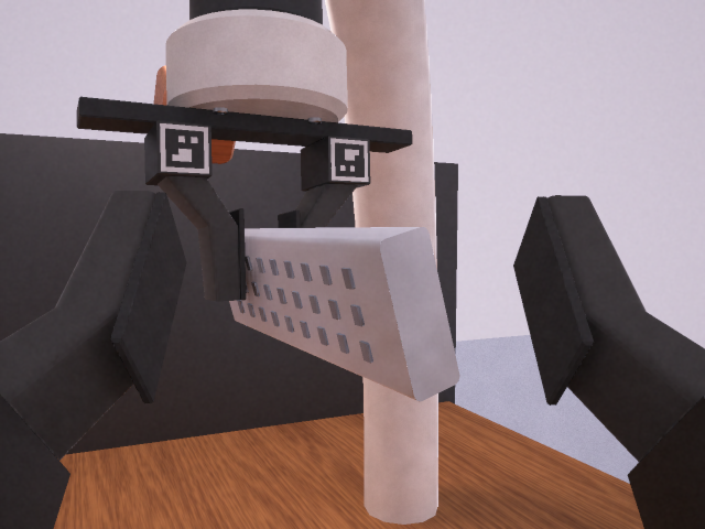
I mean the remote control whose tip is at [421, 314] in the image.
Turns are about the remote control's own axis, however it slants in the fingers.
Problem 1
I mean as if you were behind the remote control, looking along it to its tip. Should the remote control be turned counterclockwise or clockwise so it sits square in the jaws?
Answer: counterclockwise

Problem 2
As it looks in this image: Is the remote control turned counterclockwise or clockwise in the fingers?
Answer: counterclockwise
